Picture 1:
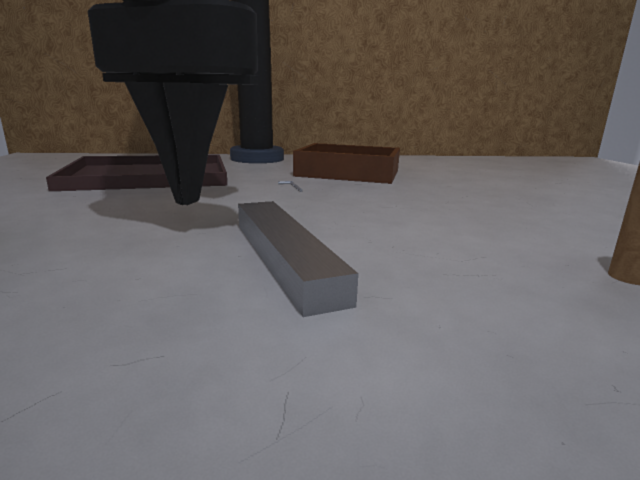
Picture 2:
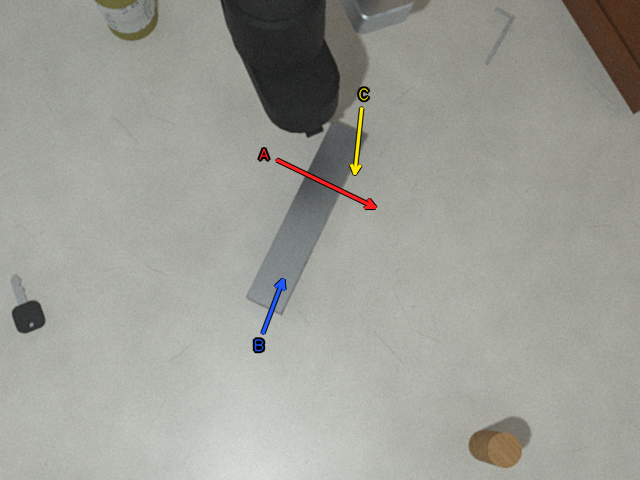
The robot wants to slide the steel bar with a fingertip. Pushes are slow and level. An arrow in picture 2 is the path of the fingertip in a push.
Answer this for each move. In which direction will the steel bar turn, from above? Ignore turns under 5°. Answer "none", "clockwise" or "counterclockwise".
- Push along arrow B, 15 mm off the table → none
